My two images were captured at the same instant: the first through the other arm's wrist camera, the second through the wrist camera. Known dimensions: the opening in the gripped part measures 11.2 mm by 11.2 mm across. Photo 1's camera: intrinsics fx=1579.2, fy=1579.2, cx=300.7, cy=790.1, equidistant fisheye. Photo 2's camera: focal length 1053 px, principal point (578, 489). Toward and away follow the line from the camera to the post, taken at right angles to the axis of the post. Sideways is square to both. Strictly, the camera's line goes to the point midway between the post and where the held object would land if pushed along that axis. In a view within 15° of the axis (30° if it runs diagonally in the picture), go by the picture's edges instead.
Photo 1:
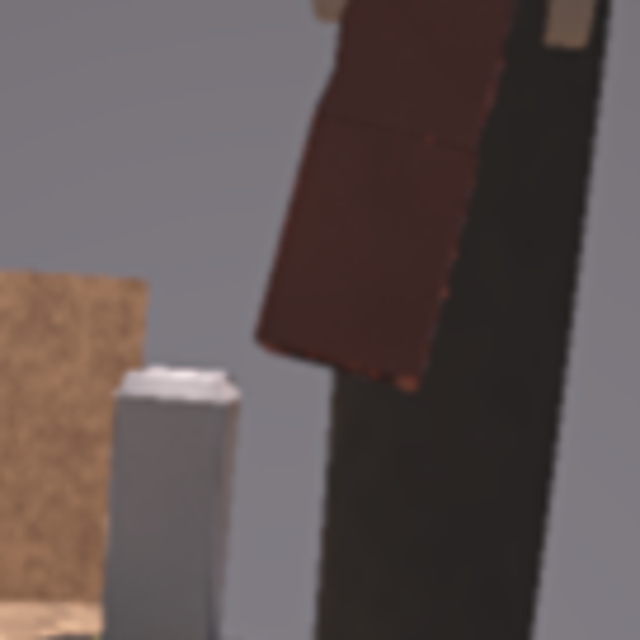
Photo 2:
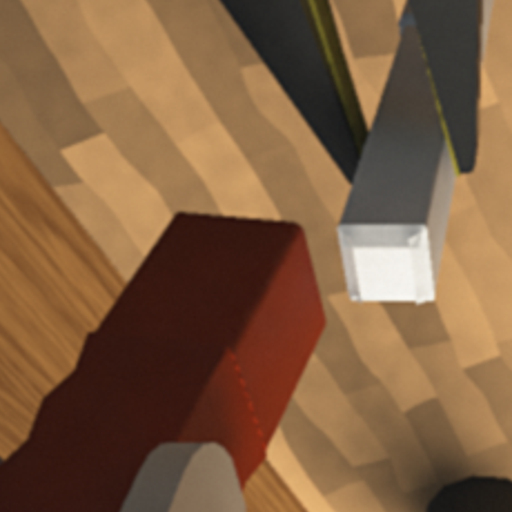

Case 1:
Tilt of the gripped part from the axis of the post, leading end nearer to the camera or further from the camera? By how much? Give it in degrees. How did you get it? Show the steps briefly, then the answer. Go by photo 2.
Leading end at (254, 270)
30 mm back along its center line: (146, 458)
If it were straight, that would be at (183, 436)
The difference has a component of 35.7 px further from the camera
At about 7.28 px/mm, that's 35.7 / 7.28 = 4.9 mm
Its rear end leans asin(4.9 / 30) = 9° that way, so its leading end points nearer to the camera
=> 9 deg nearer
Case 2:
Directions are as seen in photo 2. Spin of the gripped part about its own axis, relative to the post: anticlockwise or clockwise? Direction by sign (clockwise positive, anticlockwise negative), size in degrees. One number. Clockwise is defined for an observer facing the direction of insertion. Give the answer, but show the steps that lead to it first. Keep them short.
Across its leading end, its midline runs from (192, 264) to (316, 276)
Matched to the post, that would run from (192, 264) to (316, 276)
So it's rolled about 0°
=> 0
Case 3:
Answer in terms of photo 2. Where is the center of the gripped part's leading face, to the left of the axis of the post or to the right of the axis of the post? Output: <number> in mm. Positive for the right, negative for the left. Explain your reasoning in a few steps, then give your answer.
Leading end at (254, 270), post at (384, 272)
Gap along the axis ≈ 2.0 mm
Pushed straight on, it lands at (257, 261)
Its miss has a component of 124.1 px to the left
Scale that way ≈ 8.8 px/mm
Offset = 124.1 / 8.8 = 14.1 mm
=> -14.1
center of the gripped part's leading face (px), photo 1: (338, 367)
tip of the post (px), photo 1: (181, 373)
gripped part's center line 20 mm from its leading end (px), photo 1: (392, 163)
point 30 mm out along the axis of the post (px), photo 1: (208, 61)
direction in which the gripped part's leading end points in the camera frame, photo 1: [-0.25, 0.94, 0.21]
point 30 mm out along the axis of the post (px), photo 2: (343, 435)
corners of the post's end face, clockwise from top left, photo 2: (341, 239), (418, 239), (425, 303), (353, 303)
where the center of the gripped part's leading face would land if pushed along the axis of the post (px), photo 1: (336, 388)
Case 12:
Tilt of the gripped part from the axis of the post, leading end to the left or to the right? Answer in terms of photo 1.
left
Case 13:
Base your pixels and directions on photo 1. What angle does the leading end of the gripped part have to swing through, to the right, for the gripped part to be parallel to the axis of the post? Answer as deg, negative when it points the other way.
10
